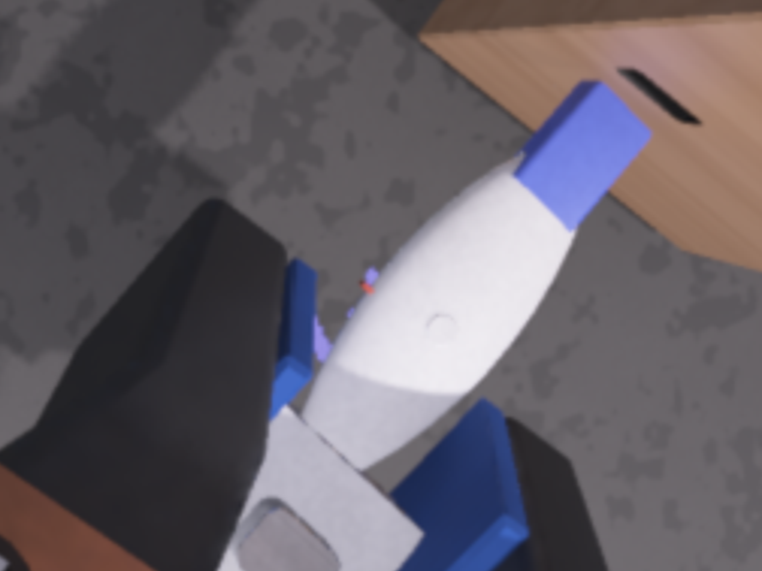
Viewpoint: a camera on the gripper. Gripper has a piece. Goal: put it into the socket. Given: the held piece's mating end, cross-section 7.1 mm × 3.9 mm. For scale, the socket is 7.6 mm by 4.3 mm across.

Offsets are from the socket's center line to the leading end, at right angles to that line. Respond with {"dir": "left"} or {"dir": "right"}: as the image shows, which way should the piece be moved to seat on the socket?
{"dir": "right"}

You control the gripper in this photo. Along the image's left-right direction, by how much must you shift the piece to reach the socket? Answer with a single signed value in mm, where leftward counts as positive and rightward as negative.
-2.4 mm

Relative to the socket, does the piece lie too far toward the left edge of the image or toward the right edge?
It lies too far toward the left edge.

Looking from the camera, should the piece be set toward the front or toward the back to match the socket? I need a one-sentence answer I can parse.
It should be set toward the front.

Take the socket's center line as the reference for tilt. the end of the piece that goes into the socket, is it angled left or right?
right

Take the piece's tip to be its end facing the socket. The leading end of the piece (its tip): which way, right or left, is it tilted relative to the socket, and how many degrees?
Right, 6°

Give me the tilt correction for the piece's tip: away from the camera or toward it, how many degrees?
Toward the camera, 2°

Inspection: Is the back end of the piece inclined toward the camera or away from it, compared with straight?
The back end is inclined 2° toward the camera.
